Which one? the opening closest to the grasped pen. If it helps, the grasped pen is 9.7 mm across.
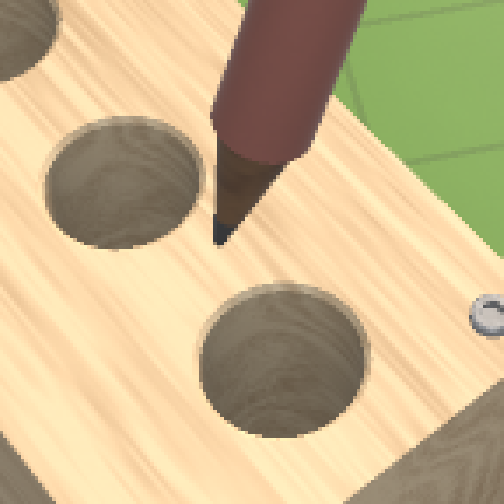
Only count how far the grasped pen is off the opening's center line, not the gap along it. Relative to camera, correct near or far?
Near
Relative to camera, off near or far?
Far
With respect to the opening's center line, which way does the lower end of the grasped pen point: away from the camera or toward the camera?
Toward
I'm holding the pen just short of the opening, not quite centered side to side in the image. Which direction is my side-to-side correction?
Rightward.
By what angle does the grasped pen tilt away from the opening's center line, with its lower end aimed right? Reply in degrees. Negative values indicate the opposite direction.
-15
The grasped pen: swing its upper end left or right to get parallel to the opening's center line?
Left
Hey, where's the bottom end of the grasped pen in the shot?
(218, 242)
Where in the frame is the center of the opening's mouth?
(282, 358)
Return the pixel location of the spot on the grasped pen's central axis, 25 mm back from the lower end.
(288, 53)
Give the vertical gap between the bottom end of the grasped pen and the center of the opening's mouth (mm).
10 mm
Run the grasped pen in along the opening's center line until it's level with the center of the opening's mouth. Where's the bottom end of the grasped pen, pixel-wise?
(220, 306)
